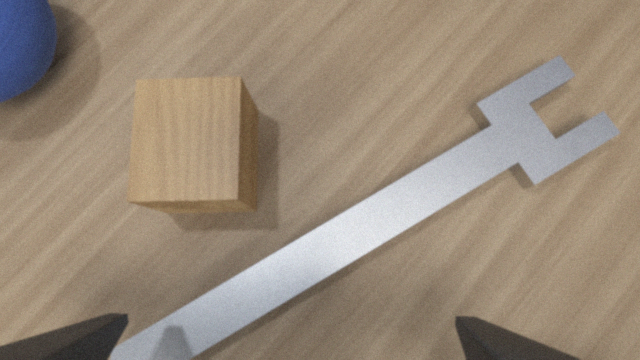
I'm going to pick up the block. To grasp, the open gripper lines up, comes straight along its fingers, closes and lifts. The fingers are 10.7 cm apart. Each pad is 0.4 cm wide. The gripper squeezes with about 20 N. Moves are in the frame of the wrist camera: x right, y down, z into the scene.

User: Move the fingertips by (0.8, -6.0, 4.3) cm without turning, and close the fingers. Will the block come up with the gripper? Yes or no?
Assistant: No
